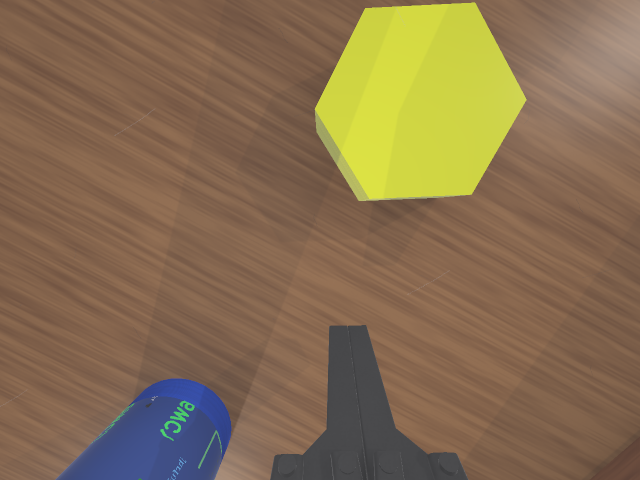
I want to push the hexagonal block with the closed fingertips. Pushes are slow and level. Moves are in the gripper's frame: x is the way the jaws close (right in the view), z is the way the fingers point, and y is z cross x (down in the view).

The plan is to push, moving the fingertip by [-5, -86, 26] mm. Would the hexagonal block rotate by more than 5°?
Yes.

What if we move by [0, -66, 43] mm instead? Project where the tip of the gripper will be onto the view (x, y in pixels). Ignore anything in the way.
[342, 176]
